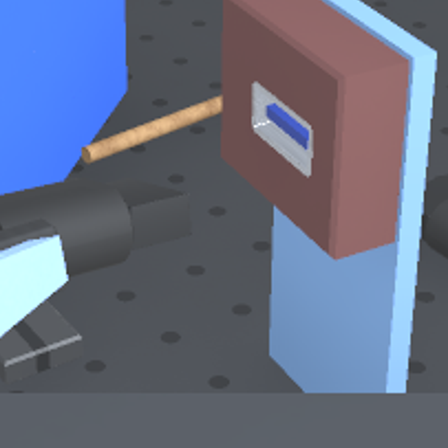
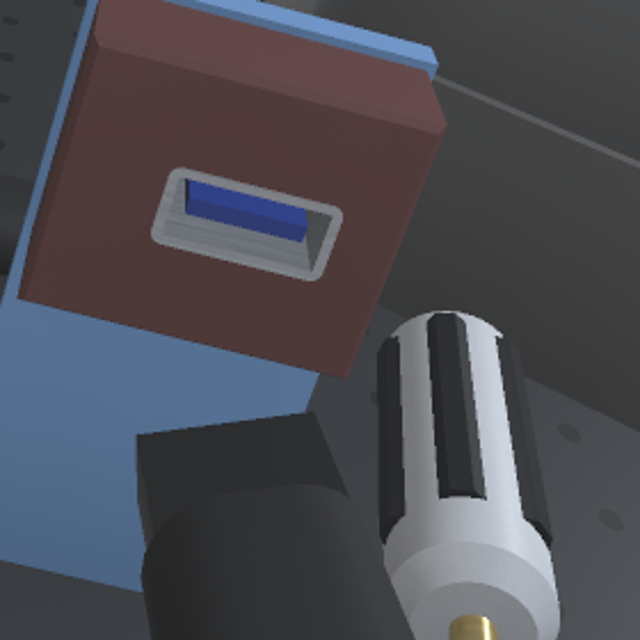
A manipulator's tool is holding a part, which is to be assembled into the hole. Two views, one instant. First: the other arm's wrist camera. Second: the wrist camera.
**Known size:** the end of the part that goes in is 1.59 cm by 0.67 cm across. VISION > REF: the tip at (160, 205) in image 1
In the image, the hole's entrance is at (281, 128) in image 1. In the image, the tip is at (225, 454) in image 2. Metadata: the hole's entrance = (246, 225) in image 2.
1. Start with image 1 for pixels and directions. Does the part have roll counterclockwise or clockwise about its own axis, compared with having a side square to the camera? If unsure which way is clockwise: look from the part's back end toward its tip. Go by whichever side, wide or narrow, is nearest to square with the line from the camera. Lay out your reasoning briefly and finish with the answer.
Across its tip, its midline runs from (159, 185) to (161, 225)
Square to the camera, that would run from (155, 185) to (165, 226)
So it's rolled about 18° clockwise
=> clockwise
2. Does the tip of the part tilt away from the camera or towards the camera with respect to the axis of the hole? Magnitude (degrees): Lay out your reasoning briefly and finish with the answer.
If it were straight, the part would be seen about 68° from end-on
It's seen about 56° from end-on
Its back end leans 68 - 56 = 12° towards the camera, so its tip points away from the camera
=> away, 12 degrees
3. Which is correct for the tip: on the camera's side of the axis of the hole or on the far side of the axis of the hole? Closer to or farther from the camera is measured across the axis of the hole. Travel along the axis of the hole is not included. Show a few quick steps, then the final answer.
Image 1: tip at (160, 205), hole at (281, 128)
Image 2: tip at (225, 454), hole at (246, 225)
Let g be the gap along the axis, d the offset away from image 1's camera, and s the offset downward in image 1
s ≈ 6.9 mm
In image 1 it looks 21.5 mm out along the axis: 0.89 g + 0.46 d - 0.01 s = 21.5
In image 2 it looks -3.2 mm across the axis (right is positive): -0.97 d + 0.24 s = -3.2
Solving: g = 21.6 mm, d = 5.0 mm
=> far side
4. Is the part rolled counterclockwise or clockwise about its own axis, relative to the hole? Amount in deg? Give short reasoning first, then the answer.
Across its tip, its midline runs from (159, 185) to (161, 225)
Matched to the hole, that would run from (162, 186) to (158, 223)
So it's rolled about 16° counterclockwise
=> counterclockwise, 16 degrees
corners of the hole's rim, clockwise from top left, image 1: (256, 87), (309, 130), (307, 170), (255, 126)
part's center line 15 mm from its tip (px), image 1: (80, 224)
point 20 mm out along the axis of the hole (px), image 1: (170, 157)
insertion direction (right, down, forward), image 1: [0.87, -0.25, 0.42]
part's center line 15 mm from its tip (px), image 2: (266, 593)
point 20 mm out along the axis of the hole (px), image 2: (255, 364)
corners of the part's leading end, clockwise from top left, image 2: (135, 432), (313, 409), (312, 474), (136, 499)
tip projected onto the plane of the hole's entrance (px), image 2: (220, 291)
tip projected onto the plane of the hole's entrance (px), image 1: (279, 173)
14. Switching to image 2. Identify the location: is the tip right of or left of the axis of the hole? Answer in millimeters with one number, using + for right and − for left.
-3.0
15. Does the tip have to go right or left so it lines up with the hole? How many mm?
right, 3.0 mm
